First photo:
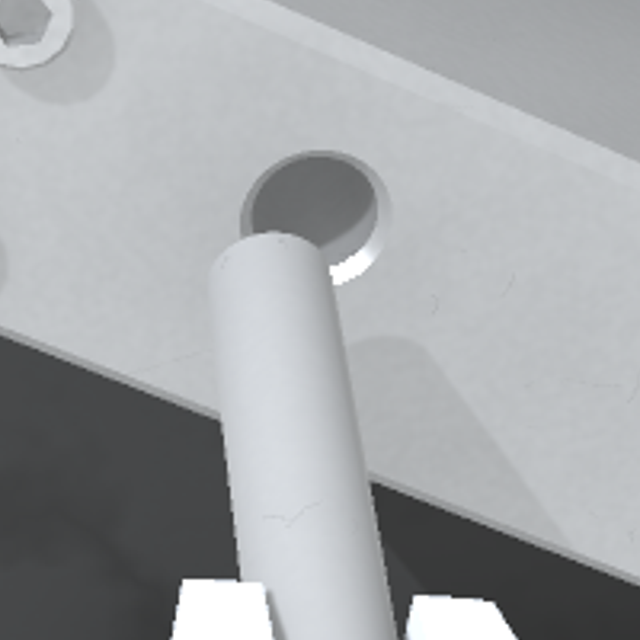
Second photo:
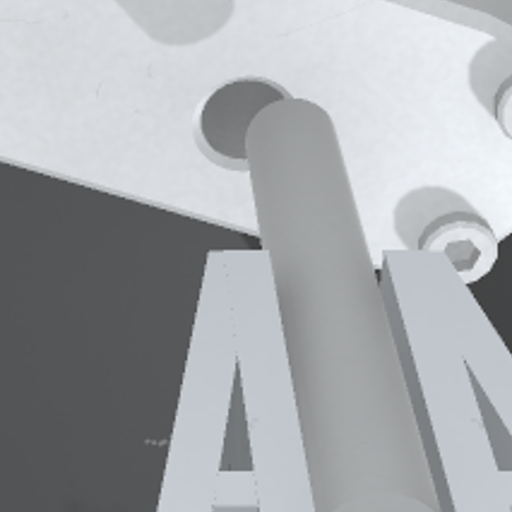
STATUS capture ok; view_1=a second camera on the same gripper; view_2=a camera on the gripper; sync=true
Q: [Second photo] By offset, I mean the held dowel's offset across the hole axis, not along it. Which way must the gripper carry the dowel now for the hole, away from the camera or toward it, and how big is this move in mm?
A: Away from the camera, 1 mm.

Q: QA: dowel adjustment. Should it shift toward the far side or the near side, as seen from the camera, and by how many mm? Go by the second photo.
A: Far side, 1 mm

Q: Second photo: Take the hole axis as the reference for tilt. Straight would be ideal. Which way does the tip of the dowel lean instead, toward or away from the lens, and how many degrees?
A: Away from the lens, 8°

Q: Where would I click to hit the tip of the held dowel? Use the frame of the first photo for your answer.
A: (268, 284)

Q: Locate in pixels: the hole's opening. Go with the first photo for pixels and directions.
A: (315, 220)

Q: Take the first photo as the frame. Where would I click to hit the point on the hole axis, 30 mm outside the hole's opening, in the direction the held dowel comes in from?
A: (377, 492)

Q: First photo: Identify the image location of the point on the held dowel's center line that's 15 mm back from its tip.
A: (294, 451)

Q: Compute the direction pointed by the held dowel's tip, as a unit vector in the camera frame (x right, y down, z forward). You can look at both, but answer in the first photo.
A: [-0.01, -0.71, 0.71]

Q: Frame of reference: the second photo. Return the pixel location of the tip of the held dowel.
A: (290, 141)

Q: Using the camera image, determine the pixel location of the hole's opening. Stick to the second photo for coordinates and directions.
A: (246, 124)

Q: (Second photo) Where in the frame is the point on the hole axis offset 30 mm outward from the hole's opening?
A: (279, 333)

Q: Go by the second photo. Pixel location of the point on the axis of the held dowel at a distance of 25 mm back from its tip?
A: (320, 275)

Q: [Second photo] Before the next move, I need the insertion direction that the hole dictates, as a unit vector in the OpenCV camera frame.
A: [0.00, -0.58, 0.82]

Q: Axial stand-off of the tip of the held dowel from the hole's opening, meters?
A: 0.006 m

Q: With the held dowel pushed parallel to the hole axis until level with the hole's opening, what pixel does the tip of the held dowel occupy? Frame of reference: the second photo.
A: (284, 107)

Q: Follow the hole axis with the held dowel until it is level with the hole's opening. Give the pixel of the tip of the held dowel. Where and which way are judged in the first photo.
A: (260, 240)
